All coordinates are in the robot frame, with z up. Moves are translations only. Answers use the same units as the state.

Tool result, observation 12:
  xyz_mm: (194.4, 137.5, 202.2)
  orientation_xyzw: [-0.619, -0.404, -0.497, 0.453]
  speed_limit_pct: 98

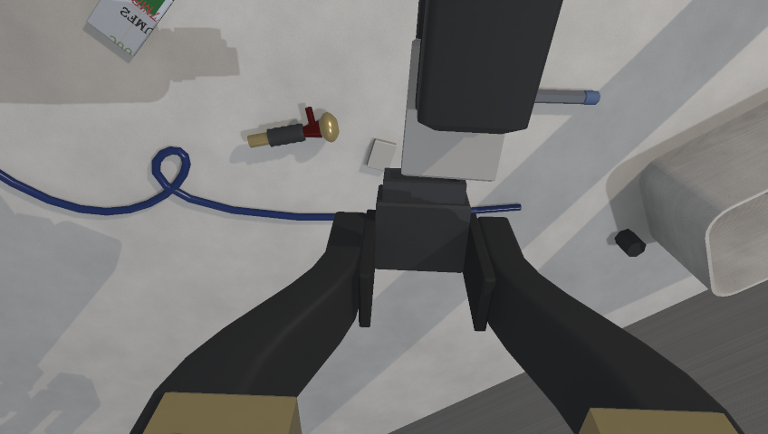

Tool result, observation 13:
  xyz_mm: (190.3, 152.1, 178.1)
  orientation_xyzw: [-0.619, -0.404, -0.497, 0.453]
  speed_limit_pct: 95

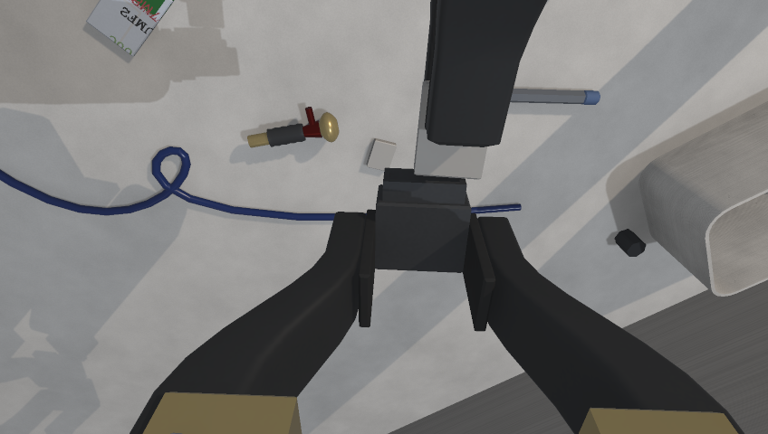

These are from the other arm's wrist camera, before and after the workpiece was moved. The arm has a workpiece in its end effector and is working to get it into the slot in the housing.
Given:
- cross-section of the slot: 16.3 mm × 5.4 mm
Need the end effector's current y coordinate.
152.1 mm
